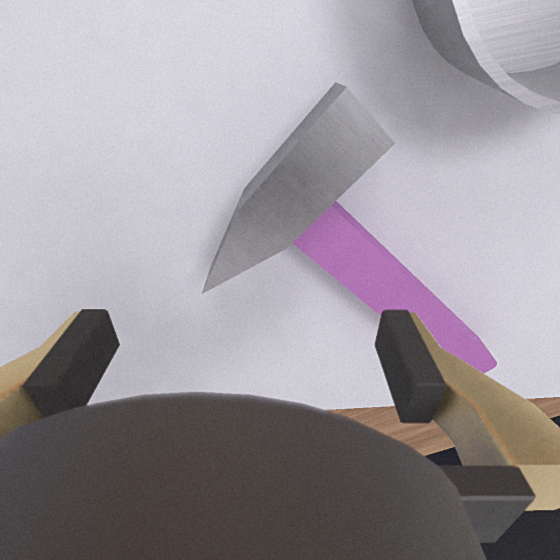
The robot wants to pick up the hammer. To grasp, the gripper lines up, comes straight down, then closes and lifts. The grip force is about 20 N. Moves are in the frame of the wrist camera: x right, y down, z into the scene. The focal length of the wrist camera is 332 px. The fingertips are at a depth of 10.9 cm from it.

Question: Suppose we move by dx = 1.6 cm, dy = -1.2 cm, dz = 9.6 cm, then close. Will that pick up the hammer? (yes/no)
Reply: no

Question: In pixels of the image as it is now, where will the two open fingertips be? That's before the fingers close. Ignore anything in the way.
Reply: [218, 286] and [357, 286]

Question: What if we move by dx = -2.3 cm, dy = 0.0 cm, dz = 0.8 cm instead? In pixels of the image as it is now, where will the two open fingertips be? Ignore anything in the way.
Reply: [62, 324] and [306, 324]

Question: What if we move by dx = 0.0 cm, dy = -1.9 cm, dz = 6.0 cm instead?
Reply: [174, 274] and [342, 274]
